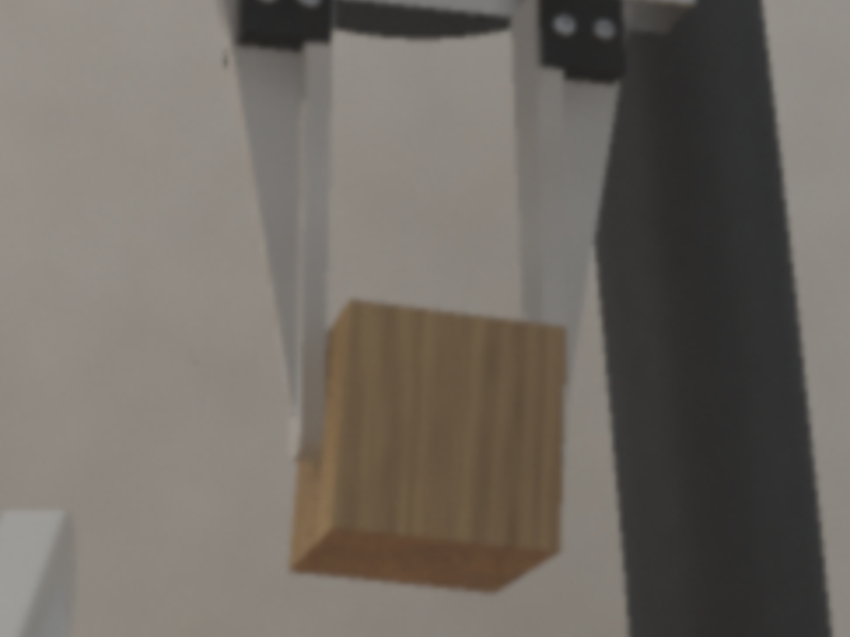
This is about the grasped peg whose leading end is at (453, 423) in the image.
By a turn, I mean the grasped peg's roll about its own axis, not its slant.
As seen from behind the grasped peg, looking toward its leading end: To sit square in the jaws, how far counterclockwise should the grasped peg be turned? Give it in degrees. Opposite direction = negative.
-4
